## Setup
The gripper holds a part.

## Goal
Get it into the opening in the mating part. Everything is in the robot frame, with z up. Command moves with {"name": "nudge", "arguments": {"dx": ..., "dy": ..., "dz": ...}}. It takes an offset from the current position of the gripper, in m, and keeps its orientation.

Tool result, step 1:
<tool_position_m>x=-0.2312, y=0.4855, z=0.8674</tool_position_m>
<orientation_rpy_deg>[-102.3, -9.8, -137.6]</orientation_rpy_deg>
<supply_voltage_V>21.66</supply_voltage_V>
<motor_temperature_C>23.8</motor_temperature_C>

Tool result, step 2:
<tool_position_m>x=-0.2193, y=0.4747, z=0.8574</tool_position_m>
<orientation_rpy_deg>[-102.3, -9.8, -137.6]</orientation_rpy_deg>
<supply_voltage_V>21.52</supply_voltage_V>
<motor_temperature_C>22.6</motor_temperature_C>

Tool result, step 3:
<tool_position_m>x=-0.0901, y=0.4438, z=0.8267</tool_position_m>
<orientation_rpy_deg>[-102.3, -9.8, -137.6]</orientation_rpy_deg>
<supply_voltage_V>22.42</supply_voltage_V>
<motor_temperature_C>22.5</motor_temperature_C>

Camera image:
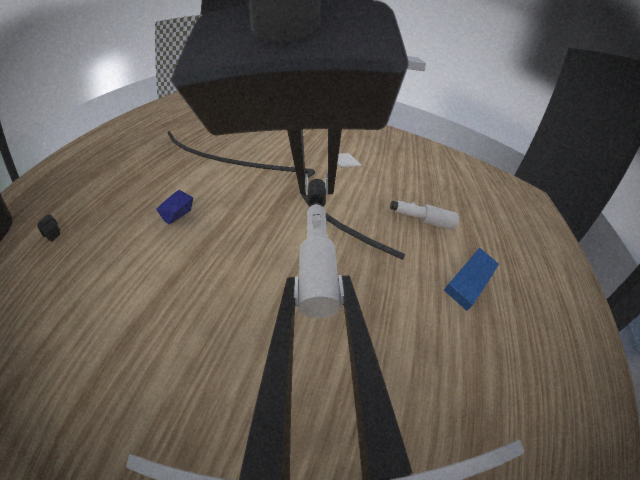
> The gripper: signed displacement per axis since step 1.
x=0.1411, y=-0.0417, z=-0.0407
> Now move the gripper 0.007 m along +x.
{"name": "nudge", "arguments": {"dx": 0.0070, "dy": 0.0000, "dz": 0.0000}}
